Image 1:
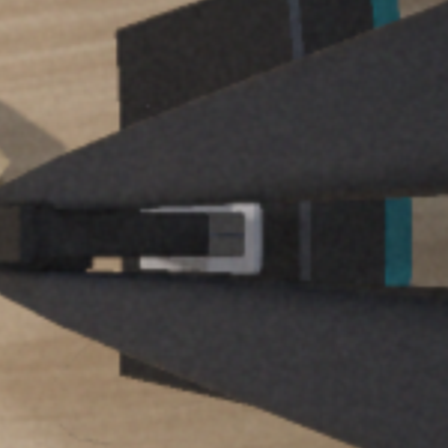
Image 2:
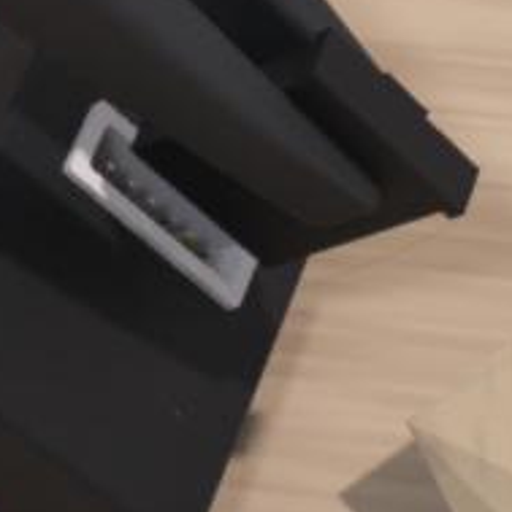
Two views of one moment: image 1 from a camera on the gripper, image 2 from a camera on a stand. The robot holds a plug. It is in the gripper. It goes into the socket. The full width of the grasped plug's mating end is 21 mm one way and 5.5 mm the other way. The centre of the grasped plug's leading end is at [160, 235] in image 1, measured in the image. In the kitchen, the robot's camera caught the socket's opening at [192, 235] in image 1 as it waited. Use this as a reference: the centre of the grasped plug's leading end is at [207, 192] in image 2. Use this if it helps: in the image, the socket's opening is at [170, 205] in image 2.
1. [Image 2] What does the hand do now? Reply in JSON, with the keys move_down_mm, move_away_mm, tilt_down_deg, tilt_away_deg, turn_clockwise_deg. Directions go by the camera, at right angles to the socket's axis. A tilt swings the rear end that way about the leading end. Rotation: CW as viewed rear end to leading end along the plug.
{"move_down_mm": 0.0, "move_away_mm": 0.0, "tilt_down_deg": 0, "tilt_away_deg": 0, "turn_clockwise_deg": 0}
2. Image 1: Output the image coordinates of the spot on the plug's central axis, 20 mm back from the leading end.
[32, 234]
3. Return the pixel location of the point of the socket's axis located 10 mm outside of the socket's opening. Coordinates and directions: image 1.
[135, 234]
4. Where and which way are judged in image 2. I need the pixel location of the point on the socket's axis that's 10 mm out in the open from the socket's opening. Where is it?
[234, 182]
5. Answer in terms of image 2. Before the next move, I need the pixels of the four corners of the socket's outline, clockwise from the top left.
[108, 122], [249, 244], [231, 287], [87, 165]
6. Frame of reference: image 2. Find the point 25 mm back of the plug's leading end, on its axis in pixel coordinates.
[377, 130]
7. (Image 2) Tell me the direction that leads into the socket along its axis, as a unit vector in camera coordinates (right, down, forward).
[-0.75, 0.21, 0.62]
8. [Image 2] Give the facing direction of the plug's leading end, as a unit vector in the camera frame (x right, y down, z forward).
[-0.75, 0.21, 0.62]
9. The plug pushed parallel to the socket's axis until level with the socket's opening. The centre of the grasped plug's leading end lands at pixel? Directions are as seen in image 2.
[170, 205]
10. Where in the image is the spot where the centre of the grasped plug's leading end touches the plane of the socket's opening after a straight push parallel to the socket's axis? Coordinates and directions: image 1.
[192, 235]
